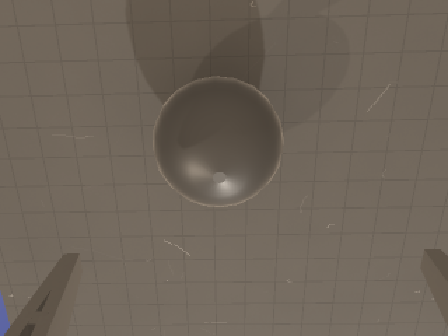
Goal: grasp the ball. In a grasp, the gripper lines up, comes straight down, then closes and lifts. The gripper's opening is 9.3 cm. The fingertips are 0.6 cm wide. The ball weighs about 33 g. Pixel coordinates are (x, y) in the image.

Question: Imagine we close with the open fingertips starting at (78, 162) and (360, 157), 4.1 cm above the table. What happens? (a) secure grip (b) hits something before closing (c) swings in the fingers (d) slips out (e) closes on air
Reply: d
